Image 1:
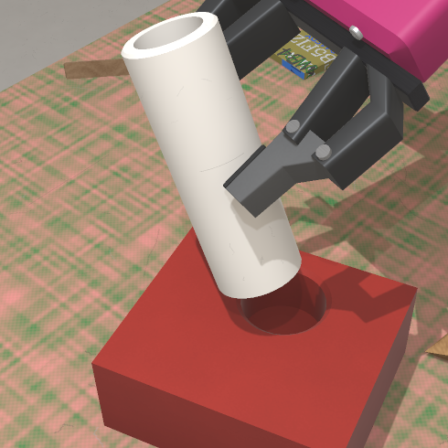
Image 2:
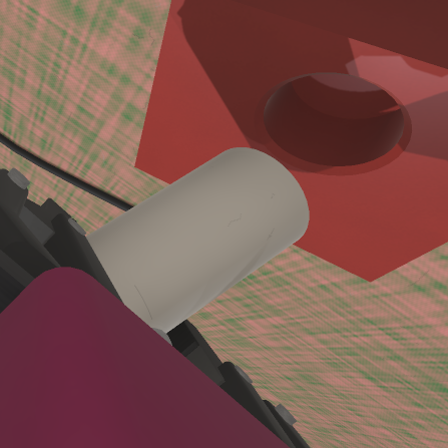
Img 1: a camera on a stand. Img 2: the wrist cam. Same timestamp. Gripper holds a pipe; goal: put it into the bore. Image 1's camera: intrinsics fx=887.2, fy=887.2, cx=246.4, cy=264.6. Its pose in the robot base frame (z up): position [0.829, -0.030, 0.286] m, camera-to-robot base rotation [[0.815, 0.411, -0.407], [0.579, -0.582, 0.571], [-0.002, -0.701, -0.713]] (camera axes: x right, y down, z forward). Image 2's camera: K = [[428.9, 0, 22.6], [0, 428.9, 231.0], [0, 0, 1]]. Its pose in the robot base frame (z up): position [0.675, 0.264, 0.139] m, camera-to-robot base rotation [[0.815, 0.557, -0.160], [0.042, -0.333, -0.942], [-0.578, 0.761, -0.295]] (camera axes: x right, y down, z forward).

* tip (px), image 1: (259, 271)
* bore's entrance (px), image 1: (283, 298)
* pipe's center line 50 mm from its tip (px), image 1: (213, 150)
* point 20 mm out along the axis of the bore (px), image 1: (285, 261)
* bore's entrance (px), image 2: (324, 128)
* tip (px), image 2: (255, 197)
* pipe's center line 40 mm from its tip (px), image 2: (145, 269)
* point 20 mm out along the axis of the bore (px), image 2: (296, 181)
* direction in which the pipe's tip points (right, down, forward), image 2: [0.84, -0.50, 0.21]
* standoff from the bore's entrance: 22.3 mm
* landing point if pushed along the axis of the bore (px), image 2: (286, 143)
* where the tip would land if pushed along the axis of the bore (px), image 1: (258, 312)
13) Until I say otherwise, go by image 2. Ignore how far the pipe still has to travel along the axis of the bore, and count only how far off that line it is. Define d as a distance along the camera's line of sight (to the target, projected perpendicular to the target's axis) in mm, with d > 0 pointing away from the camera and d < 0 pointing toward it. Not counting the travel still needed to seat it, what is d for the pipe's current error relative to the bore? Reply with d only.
9.7
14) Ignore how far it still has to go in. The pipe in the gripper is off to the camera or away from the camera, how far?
Away from the camera, 9.7 mm.
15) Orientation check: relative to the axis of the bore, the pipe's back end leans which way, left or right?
left
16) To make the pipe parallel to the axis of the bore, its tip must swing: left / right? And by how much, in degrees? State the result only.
left, 21.3°
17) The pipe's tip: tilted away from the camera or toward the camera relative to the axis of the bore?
away
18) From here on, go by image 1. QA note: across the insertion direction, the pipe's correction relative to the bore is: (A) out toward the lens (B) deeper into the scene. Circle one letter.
B
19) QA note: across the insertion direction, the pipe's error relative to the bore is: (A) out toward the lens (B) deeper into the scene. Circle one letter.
A
